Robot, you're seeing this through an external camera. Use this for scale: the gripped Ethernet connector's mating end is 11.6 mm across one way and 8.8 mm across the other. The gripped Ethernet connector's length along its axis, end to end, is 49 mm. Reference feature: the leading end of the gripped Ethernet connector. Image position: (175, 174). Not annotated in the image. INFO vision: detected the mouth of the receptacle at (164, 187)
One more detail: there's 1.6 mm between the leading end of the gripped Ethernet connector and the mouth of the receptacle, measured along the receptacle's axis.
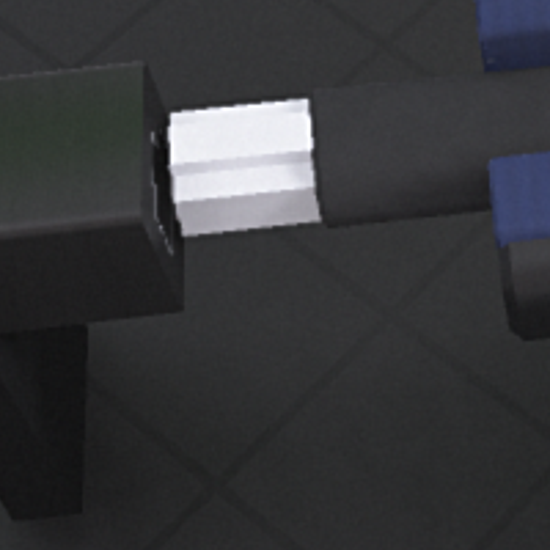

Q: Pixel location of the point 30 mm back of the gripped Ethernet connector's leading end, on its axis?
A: (454, 144)

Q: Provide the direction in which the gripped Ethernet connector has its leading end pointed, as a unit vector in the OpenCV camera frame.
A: [-0.99, 0.11, -0.12]

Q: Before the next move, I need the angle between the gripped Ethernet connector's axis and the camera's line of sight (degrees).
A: 83.7°

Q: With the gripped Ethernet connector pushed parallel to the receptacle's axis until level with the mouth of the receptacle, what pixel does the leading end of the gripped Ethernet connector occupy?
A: (160, 176)

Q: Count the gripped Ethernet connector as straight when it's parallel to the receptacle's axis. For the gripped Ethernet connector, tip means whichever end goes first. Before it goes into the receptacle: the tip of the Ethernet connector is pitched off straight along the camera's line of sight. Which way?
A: Toward the lens

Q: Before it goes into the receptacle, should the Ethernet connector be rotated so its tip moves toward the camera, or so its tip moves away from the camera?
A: It should be rotated so its tip moves away from the camera.

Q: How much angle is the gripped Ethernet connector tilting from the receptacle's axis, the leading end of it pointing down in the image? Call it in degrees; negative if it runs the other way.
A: -0.3
